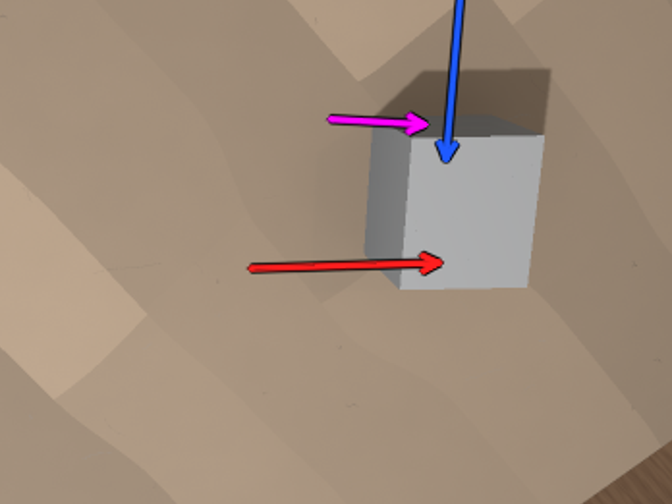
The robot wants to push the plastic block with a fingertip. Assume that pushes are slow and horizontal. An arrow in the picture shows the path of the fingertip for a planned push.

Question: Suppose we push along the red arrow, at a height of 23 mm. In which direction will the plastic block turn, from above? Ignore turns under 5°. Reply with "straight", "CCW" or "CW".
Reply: CCW
